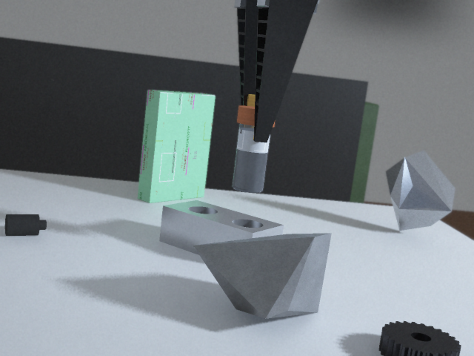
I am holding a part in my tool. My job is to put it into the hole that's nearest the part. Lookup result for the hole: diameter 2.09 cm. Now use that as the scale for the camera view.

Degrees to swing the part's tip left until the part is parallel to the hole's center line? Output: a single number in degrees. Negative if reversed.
0

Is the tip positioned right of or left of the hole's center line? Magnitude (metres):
Left, 0.0031 m

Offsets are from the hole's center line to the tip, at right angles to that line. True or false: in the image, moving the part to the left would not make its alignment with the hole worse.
False

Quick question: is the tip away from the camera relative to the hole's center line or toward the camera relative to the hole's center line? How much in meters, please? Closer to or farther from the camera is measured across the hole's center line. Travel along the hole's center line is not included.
Can't tell exactly from this view: probably between 0.0120 m toward and 0.0000 m. A closer look or another angle would help.
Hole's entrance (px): (247, 223)
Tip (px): (247, 189)
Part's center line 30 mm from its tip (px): (253, 144)
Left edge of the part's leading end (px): (233, 187)
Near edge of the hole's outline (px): (247, 227)

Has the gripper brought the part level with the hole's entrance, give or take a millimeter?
No
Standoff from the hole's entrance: 0.0236 m
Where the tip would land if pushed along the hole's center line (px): (242, 224)
